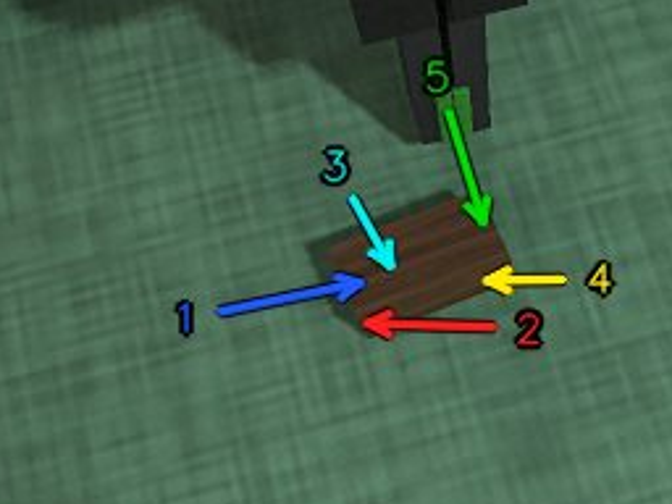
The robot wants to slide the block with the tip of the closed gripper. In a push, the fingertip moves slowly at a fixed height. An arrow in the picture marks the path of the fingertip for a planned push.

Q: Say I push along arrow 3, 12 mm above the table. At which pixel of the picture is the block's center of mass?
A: [422, 265]

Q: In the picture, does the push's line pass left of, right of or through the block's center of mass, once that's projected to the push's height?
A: Left of it

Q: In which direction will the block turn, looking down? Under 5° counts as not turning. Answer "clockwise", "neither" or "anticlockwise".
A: anticlockwise
